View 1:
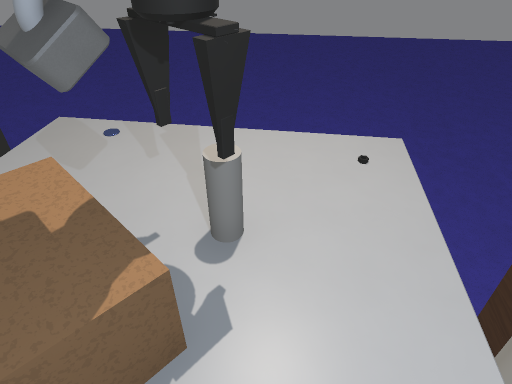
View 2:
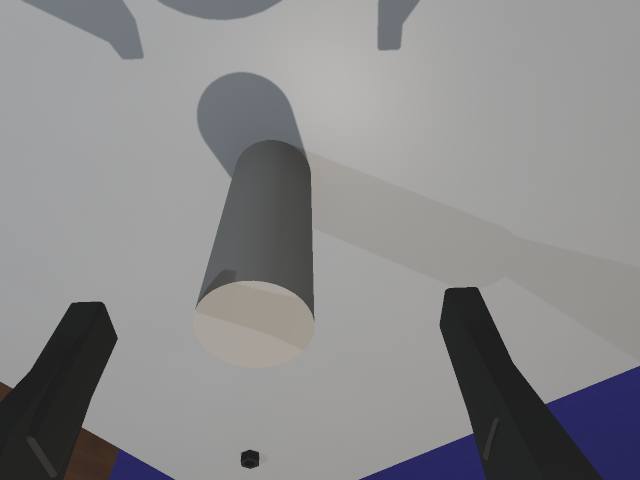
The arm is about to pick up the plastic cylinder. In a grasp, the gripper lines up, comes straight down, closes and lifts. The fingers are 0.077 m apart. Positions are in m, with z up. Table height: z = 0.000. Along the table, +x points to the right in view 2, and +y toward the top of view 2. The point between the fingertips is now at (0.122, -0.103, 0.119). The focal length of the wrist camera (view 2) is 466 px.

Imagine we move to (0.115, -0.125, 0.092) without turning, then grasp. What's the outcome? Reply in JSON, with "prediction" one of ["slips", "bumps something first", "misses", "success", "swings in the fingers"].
{"prediction": "success"}

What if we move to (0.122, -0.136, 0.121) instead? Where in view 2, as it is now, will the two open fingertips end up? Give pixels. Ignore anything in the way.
(140, 414) and (425, 403)

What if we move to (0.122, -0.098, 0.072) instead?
(159, 202) and (407, 192)
